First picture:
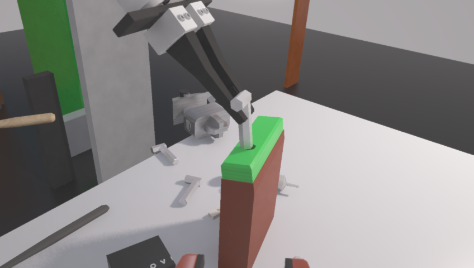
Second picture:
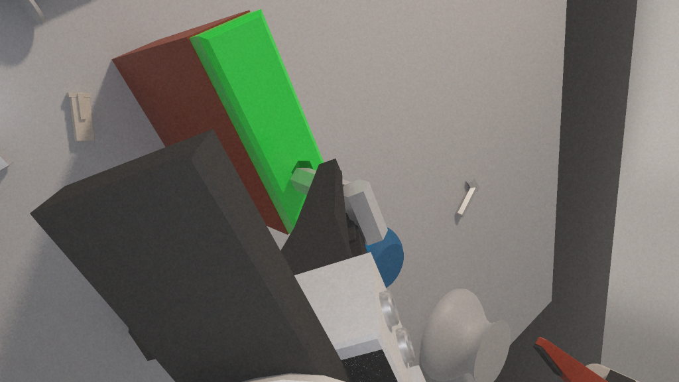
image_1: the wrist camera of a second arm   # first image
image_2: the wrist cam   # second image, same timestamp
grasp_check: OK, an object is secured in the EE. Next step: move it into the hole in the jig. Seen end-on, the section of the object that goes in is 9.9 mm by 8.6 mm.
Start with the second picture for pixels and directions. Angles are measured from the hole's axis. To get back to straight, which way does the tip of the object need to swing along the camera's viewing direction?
Toward the camera
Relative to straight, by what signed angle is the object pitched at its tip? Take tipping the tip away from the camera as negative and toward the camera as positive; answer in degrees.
-2°
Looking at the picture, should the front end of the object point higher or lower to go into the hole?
higher
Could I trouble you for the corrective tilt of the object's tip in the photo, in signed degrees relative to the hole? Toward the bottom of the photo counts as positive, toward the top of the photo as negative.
-2°
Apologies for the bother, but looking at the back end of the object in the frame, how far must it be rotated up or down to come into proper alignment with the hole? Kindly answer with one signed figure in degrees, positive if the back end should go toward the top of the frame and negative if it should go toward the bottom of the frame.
-2°
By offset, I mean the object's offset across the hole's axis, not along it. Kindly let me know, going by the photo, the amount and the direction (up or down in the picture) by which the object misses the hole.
Down, 3 mm
